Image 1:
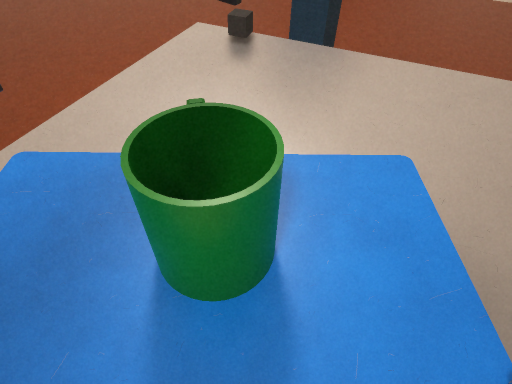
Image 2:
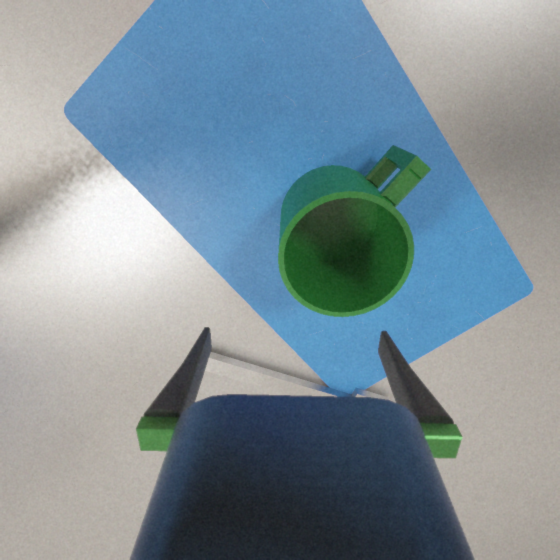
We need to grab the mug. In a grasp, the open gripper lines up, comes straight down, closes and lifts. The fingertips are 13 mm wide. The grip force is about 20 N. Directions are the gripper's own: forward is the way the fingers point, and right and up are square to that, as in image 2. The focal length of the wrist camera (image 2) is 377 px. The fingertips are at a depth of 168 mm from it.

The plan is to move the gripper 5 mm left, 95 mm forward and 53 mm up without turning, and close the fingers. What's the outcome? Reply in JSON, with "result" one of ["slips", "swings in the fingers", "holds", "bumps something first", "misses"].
{"result": "bumps something first"}

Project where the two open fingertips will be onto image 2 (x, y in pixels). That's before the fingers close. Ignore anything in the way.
(226, 177) and (348, 179)

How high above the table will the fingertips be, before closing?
58 mm

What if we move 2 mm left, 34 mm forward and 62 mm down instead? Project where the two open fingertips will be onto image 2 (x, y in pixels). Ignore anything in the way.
(224, 391) and (349, 393)

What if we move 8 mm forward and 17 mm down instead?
(216, 357) and (370, 361)

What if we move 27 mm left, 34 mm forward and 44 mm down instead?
(180, 367) and (310, 370)

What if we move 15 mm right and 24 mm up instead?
(241, 290) and (421, 293)

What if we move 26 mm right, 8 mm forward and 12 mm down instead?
(269, 351) and (426, 354)

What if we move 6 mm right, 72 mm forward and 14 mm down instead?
(242, 291) and (360, 294)

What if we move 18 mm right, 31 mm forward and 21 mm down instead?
(256, 338) and (394, 341)

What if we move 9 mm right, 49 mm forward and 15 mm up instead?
(243, 264) and (380, 267)
